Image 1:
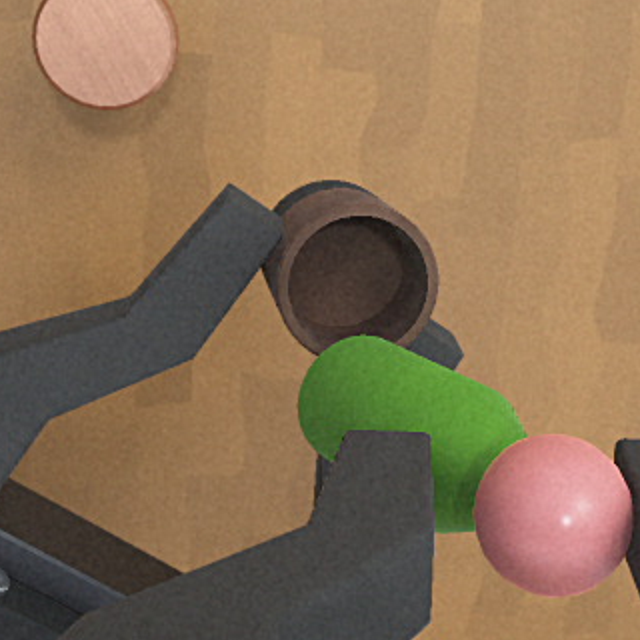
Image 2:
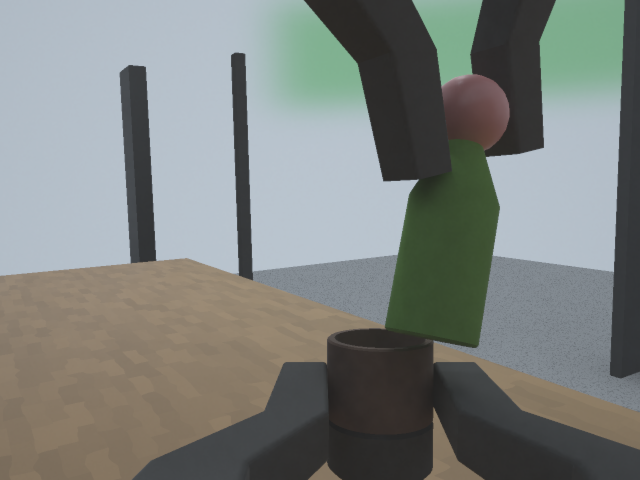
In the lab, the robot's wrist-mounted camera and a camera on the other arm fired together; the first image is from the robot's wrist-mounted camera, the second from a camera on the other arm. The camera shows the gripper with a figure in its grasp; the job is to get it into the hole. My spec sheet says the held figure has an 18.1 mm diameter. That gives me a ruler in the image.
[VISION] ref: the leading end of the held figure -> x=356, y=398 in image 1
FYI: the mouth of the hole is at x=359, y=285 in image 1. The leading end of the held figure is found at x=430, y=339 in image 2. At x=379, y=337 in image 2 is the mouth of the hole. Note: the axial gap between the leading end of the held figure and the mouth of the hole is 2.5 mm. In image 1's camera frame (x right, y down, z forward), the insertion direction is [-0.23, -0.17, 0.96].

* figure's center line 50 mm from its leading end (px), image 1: x=572, y=525
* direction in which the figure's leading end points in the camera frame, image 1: [-0.48, -0.13, 0.87]
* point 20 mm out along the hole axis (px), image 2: x=380, y=246
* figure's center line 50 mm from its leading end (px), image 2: x=470, y=100
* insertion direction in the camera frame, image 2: [0.00, 1.00, 0.03]
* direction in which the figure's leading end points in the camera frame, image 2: [-0.20, 0.97, -0.15]
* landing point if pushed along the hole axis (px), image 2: x=430, y=351
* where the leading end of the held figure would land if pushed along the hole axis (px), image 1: x=353, y=393
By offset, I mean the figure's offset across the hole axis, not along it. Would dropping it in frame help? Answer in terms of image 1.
No
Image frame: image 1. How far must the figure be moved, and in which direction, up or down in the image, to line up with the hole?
15.5 mm up
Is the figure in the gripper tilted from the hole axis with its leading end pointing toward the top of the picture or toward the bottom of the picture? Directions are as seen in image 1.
down
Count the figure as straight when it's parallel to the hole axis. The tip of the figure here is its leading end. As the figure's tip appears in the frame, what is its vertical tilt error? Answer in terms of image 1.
Tip tilted down
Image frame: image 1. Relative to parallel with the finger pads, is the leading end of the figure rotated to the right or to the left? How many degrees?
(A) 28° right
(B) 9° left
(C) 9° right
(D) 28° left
D
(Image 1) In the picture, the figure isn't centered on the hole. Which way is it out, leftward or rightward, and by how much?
Leftward, 1.0 mm
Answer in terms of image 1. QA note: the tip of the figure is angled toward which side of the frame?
Left
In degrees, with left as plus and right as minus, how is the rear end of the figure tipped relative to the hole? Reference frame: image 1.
-16°
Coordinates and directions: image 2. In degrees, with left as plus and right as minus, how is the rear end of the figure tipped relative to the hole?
-10°
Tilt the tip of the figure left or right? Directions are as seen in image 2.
Right
